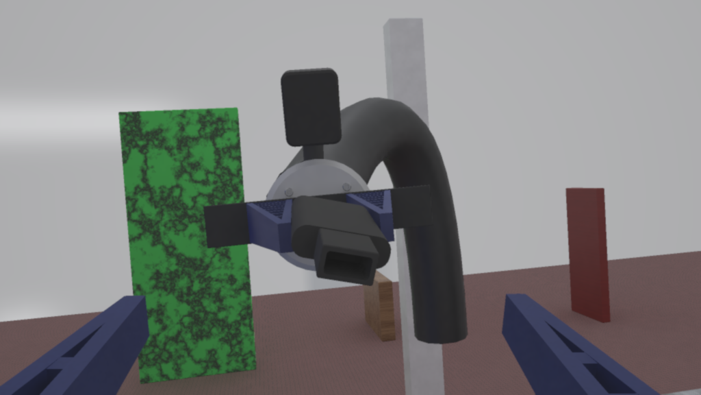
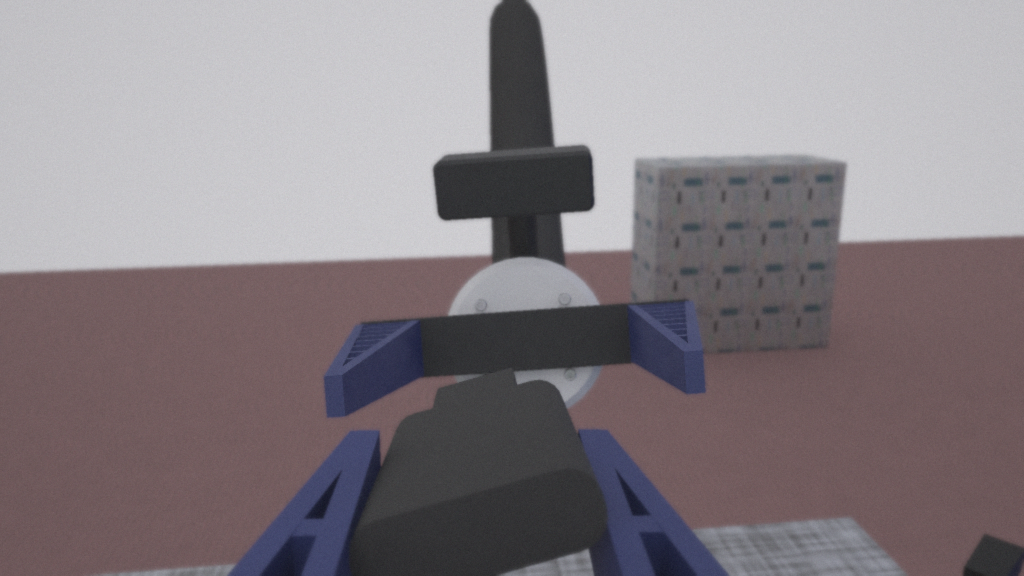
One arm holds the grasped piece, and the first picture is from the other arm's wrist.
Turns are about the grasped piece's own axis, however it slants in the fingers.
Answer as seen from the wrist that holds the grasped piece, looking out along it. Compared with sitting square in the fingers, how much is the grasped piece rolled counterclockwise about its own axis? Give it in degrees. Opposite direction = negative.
16

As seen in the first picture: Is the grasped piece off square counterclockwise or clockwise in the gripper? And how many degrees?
Clockwise, 16 deg

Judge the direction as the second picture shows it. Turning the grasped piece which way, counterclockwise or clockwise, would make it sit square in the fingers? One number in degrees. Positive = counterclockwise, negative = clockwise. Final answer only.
-16
